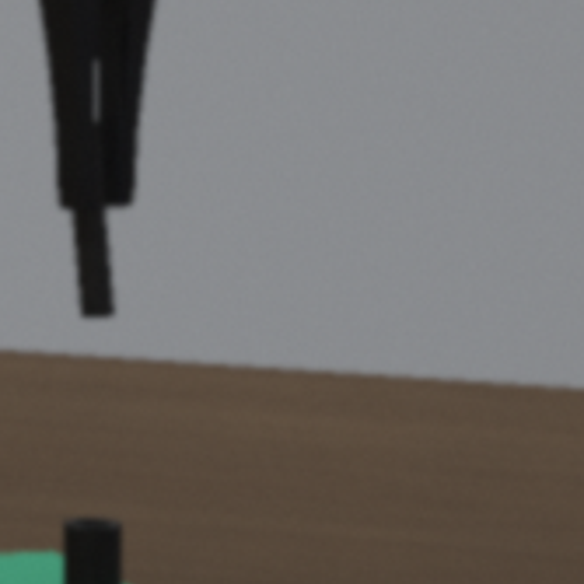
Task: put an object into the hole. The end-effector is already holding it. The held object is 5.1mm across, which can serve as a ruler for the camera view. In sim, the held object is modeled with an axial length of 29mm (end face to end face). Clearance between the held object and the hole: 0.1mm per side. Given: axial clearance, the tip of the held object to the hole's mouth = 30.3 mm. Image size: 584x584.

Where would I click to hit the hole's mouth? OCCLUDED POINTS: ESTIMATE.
(92, 522)
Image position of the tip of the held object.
(97, 314)
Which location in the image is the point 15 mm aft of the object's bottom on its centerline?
(89, 215)
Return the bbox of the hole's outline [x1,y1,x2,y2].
[74, 519, 111, 526]
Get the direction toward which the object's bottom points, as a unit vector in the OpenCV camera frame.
[0.10, 0.99, 0.13]
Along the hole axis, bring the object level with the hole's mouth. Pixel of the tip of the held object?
(95, 519)
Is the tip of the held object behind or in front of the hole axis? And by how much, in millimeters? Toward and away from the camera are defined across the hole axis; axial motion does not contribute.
Can't tell exactly from this view: probably between 6 mm in front and 6 mm behind. A closer look or another angle would help.
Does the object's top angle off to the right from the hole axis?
No
